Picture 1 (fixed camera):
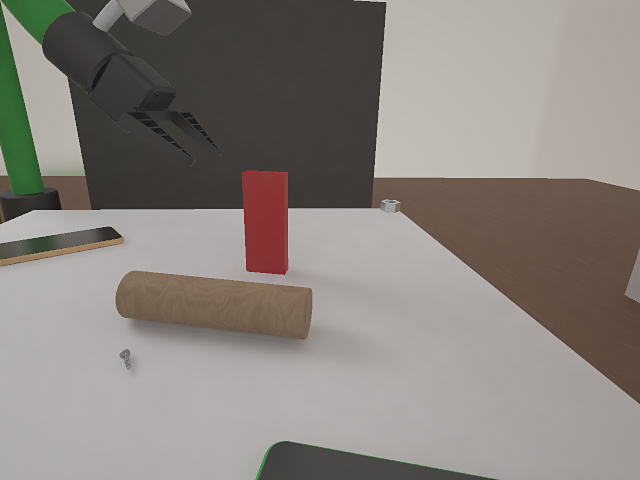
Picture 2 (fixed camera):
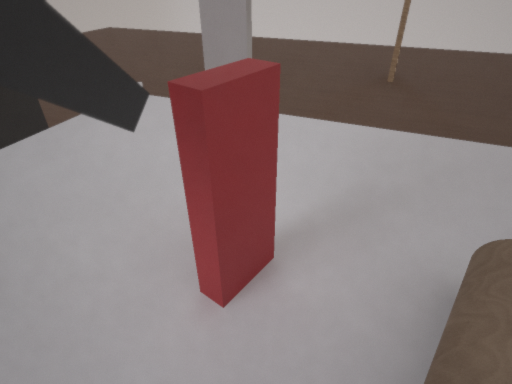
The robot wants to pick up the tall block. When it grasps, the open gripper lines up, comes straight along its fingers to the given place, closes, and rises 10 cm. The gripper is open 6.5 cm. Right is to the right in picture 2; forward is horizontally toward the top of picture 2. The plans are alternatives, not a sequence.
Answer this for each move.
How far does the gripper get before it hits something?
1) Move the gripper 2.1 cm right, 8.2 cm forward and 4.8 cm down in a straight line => About 7.0 cm
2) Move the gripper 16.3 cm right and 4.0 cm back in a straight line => All the way
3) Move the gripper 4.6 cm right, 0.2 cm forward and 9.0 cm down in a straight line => All the way
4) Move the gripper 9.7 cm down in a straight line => All the way
